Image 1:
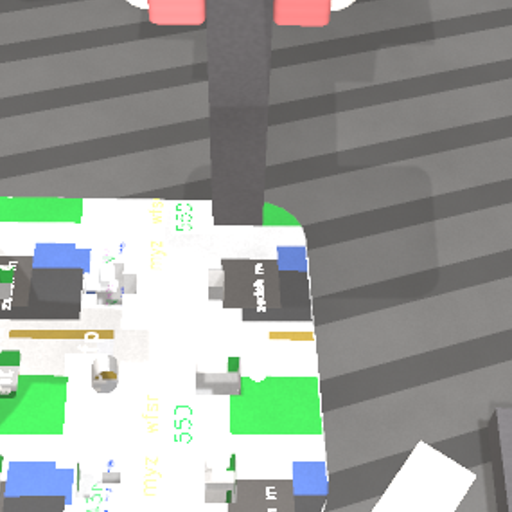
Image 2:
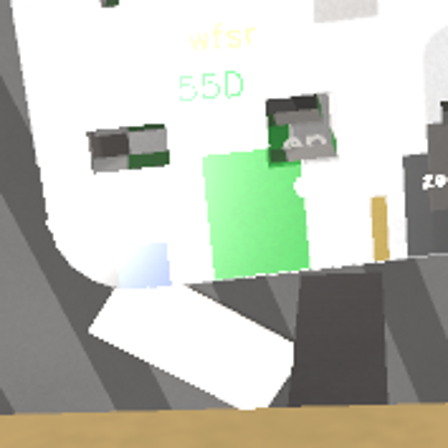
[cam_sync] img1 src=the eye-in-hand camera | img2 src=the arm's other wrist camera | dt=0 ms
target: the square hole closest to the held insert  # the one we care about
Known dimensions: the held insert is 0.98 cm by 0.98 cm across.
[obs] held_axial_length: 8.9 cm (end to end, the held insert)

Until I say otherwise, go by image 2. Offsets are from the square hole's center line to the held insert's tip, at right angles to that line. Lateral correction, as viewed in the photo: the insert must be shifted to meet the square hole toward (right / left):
Right
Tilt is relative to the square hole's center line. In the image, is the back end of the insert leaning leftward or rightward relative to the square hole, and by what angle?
Leftward, 7°
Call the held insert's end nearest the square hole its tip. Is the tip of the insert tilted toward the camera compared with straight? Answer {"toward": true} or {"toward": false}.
{"toward": false}
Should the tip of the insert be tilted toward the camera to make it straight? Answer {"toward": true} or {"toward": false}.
{"toward": true}
